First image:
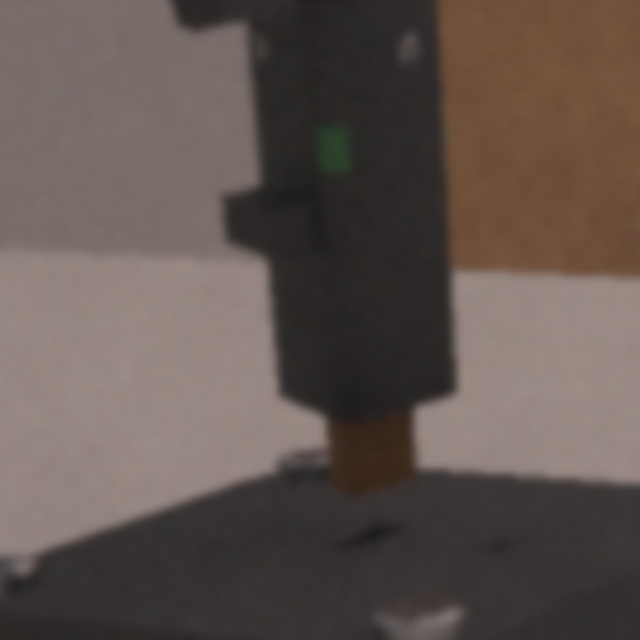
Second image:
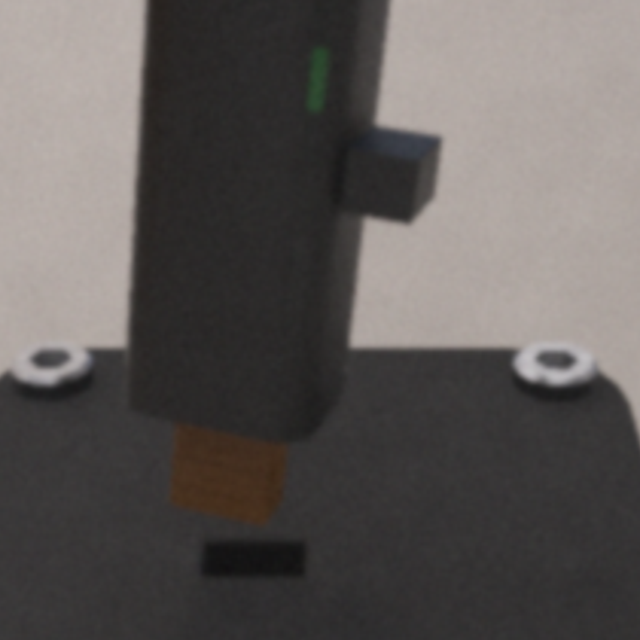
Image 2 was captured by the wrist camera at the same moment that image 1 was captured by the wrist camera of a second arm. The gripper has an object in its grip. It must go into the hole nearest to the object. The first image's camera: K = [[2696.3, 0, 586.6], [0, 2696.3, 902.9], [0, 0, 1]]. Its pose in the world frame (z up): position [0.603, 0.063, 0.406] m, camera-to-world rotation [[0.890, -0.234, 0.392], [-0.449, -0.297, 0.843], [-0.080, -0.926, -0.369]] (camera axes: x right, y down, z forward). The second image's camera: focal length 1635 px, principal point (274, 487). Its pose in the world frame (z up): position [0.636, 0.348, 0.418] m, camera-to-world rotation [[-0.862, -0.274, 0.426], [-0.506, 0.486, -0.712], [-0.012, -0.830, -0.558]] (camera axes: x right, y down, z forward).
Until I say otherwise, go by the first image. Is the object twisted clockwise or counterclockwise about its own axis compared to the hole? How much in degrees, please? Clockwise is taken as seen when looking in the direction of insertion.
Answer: Clockwise, 16°
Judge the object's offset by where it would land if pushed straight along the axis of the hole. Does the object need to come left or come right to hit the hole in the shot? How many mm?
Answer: Left, 1.3 mm
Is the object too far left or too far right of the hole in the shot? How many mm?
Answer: Right, 1.3 mm
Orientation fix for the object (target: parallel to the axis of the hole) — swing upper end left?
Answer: Yes
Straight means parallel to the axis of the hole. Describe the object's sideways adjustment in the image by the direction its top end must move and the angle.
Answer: Left, 2°
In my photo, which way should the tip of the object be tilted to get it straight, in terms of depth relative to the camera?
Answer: Toward the camera
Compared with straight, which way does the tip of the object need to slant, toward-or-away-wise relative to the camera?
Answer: Toward the camera
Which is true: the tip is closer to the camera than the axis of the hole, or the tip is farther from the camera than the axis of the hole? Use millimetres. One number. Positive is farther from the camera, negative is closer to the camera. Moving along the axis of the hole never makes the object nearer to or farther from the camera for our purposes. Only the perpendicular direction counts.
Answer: 1.2
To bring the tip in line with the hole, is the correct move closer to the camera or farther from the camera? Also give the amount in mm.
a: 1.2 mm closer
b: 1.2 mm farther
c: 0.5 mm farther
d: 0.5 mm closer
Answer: a
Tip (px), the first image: (374, 481)
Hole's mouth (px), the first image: (364, 535)
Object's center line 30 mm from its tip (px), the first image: (349, 123)
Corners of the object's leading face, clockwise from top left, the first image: (328, 486), (393, 465), (419, 477), (354, 498)
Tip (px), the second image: (226, 504)
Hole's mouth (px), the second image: (253, 557)
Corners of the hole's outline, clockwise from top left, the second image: (203, 539), (305, 540), (305, 575), (200, 574)
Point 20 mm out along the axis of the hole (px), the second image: (247, 292)
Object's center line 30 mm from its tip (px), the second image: (266, 48)
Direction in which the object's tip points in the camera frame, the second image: [-0.09, 0.89, 0.44]
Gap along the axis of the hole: 4.2 mm
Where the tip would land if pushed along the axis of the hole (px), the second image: (227, 555)
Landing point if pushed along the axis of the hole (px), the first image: (379, 530)
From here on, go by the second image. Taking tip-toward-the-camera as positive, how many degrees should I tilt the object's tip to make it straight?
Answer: -7 degrees
